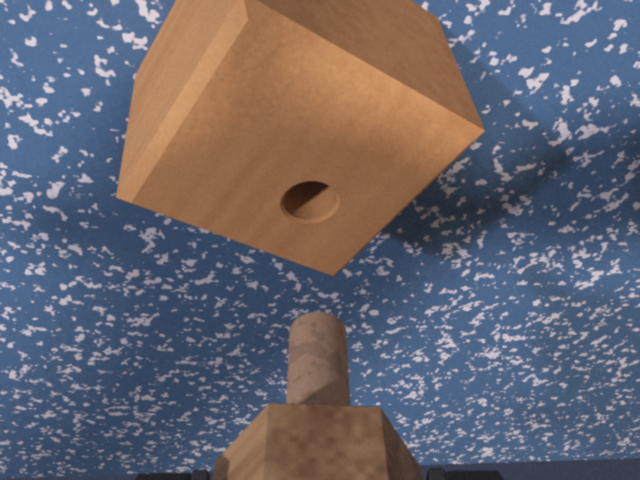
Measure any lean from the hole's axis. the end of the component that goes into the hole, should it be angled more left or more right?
left

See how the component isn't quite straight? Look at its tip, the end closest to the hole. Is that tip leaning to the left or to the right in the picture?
Right

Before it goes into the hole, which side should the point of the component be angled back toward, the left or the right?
It should be angled back toward the left.

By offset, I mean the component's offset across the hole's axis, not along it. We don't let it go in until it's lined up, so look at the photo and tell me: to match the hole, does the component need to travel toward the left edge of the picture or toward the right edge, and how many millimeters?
Toward the right edge, 1.1 mm

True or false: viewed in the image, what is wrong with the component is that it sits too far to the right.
False

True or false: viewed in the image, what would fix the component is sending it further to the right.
True

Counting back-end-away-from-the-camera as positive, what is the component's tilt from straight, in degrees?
-13 degrees

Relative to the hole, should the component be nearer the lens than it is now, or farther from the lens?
Farther

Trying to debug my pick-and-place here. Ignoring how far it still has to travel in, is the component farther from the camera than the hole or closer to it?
Closer

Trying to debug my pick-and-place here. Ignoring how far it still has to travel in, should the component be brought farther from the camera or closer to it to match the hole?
Farther
